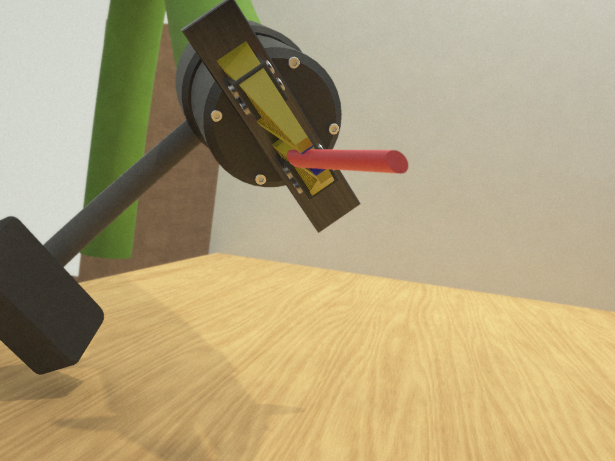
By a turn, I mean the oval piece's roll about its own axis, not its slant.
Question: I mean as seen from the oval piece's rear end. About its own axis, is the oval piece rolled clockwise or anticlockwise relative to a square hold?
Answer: Clockwise
